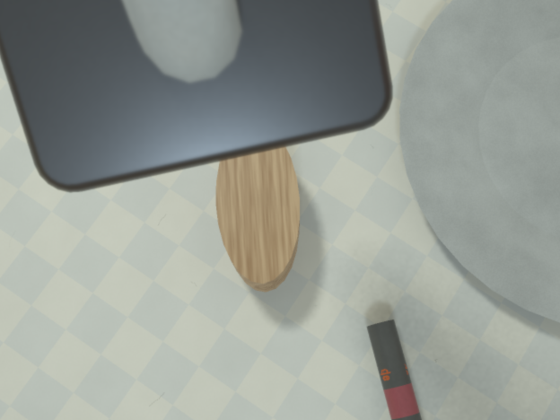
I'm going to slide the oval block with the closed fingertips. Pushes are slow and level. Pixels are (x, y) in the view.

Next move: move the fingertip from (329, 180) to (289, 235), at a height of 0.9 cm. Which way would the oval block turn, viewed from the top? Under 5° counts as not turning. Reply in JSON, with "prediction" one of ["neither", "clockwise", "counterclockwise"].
{"prediction": "clockwise"}
